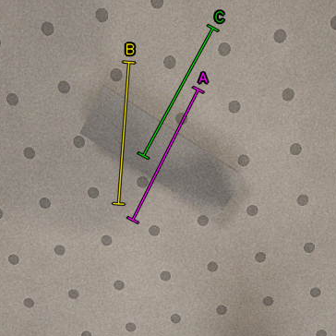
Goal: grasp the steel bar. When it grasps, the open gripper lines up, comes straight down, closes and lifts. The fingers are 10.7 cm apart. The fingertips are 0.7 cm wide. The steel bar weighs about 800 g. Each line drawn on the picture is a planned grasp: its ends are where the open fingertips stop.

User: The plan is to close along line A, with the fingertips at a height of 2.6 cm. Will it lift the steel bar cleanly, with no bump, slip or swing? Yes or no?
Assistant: No
